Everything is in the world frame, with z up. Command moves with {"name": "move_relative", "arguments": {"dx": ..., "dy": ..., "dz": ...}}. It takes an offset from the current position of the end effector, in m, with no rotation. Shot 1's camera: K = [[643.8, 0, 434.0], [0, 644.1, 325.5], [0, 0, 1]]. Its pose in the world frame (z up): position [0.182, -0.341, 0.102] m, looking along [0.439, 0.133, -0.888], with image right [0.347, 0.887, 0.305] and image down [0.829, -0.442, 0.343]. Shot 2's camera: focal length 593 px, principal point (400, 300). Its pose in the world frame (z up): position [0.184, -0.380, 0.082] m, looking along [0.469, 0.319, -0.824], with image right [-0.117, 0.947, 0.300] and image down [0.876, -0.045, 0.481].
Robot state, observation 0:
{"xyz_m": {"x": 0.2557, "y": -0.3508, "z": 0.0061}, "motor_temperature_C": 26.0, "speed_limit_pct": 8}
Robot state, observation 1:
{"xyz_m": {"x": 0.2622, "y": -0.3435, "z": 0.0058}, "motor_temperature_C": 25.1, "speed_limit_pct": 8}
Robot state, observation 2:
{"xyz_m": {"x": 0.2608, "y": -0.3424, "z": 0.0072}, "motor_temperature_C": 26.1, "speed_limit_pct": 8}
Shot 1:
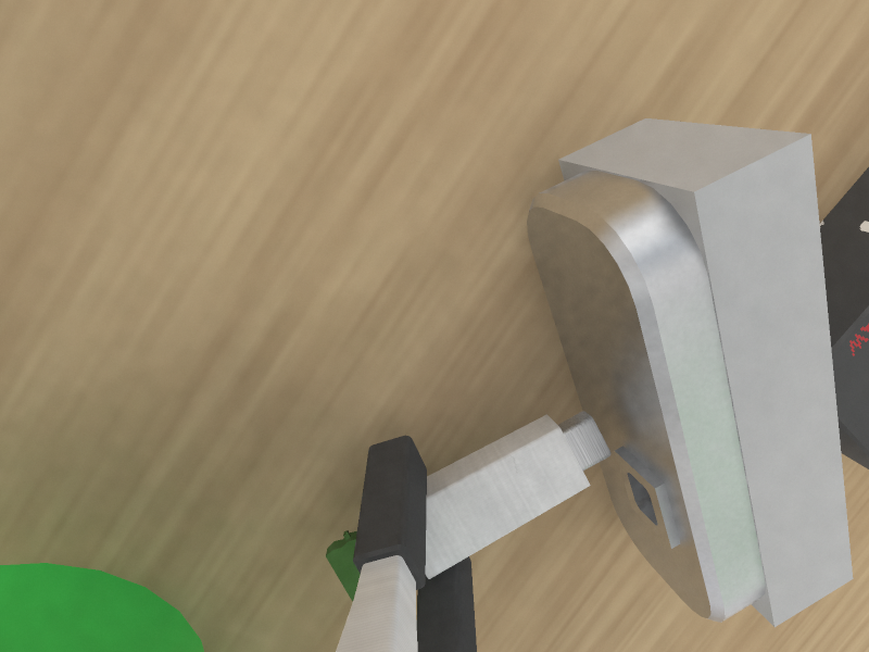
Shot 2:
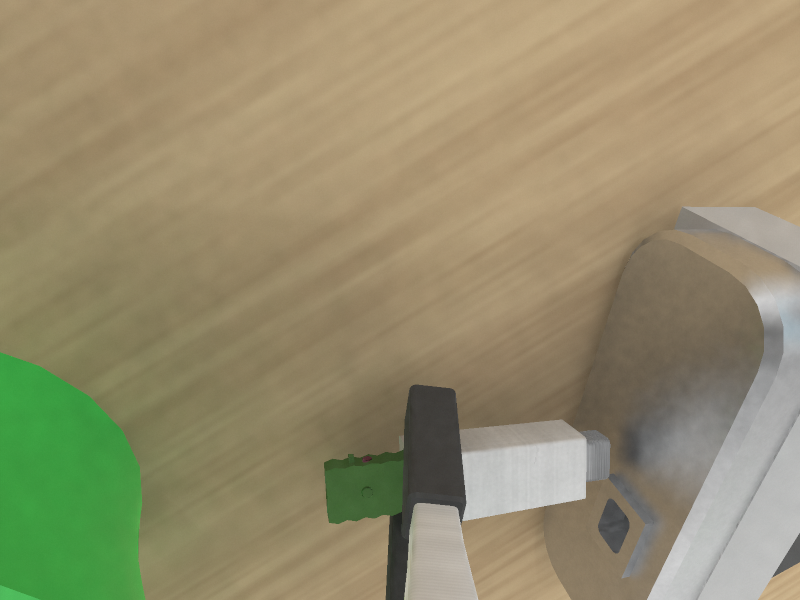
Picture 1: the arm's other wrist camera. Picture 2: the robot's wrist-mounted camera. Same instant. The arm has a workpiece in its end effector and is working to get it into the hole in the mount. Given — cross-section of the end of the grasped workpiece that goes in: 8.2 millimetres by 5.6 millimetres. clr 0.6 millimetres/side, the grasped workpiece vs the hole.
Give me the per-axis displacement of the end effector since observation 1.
{"x": -0.0014, "y": 0.0011, "z": 0.0014}
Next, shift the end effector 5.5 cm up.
{"name": "move_relative", "arguments": {"dx": 0.0000, "dy": 0.0000, "dz": 0.0550}}
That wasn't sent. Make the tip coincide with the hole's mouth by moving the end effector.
{"name": "move_relative", "arguments": {"dx": 0.0120, "dy": 0.0016, "dz": 0.0070}}
